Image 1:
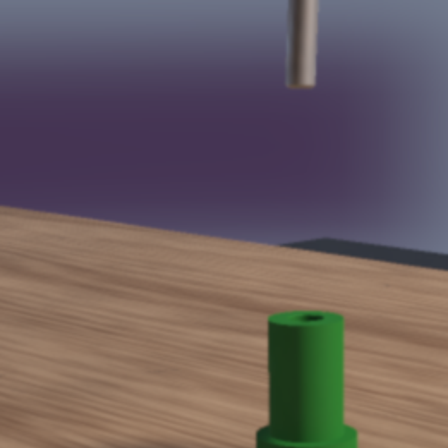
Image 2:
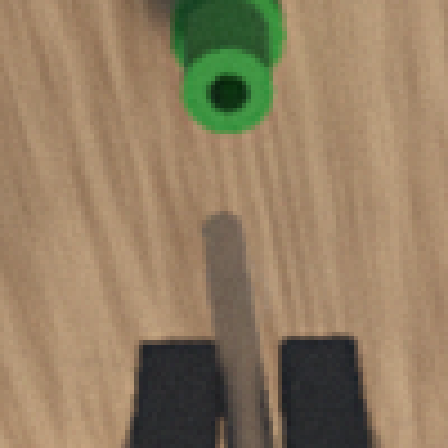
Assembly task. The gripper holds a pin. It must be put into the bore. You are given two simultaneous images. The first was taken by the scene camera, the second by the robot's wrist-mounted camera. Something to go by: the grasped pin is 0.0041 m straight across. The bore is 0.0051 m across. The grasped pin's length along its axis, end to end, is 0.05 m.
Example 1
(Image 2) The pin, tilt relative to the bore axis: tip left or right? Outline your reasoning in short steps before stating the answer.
Tip at (222, 227)
30 mm back along its center line: (245, 410)
If it were straight, that would be at (222, 412)
The difference has a component of 22.8 px right
At about 12.35 px/mm, that's 22.8 / 12.35 = 1.8 mm
Its back end leans asin(1.8 / 30) = 3° that way, so its tip points left
So: left
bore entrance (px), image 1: (305, 317)
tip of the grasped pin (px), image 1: (299, 88)
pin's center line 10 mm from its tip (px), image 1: (302, 11)
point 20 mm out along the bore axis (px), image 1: (304, 176)
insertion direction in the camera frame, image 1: [0.01, 0.95, 0.31]
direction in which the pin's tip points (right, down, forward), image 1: [-0.03, 0.96, 0.28]
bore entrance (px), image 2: (228, 93)
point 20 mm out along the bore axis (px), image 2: (228, 171)
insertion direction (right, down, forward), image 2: [-0.01, -0.53, 0.85]
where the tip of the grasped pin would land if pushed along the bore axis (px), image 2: (222, 92)
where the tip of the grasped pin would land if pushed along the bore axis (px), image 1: (301, 318)
